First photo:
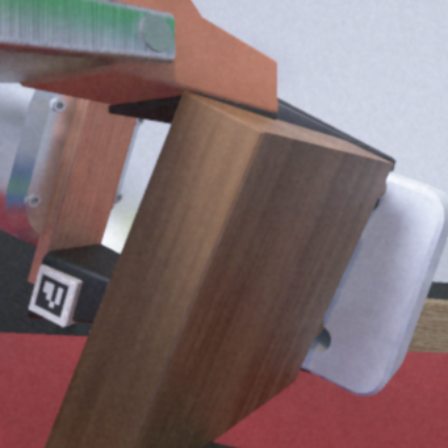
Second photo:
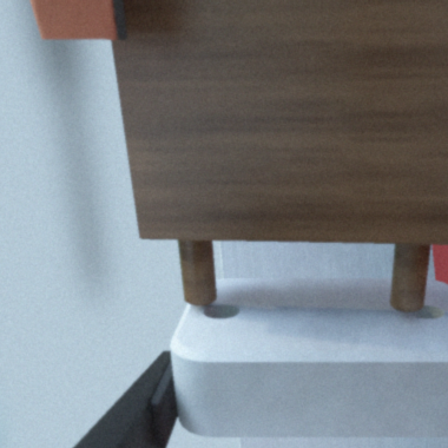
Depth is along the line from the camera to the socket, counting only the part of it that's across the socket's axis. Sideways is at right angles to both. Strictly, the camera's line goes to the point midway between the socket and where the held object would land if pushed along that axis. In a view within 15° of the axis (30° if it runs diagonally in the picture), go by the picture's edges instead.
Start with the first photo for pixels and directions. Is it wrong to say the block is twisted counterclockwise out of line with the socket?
Yes

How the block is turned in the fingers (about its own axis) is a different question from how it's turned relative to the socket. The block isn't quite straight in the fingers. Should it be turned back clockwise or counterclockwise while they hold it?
It should be turned back counterclockwise, 27 degrees.

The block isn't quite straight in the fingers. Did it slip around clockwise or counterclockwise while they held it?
It slipped around clockwise, 27 degrees.

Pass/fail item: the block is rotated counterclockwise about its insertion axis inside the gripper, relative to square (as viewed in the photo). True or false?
False

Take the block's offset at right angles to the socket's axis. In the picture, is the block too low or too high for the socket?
It's too high in the picture.

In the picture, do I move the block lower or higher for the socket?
Move it lower in the picture.

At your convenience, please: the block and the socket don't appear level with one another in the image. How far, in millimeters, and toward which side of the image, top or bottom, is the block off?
Toward the top, 4 mm

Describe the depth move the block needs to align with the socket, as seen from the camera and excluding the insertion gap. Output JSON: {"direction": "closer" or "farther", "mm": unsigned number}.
{"direction": "farther", "mm": 3}

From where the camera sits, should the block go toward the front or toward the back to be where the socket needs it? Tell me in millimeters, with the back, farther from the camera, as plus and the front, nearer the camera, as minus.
+3 mm

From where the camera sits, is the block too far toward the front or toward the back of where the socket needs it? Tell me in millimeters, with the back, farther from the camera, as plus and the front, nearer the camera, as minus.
-3 mm
